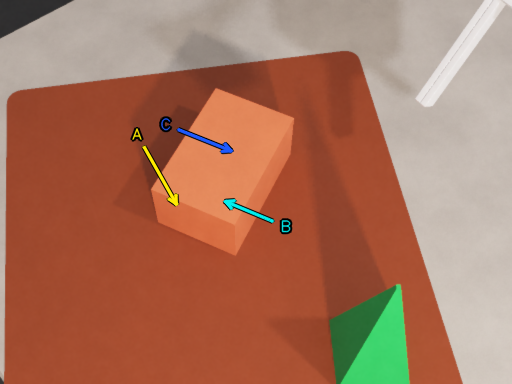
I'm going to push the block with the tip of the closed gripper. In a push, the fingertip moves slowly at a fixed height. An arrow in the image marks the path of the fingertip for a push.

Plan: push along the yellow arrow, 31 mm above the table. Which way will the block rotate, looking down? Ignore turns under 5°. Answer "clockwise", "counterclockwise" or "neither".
counterclockwise
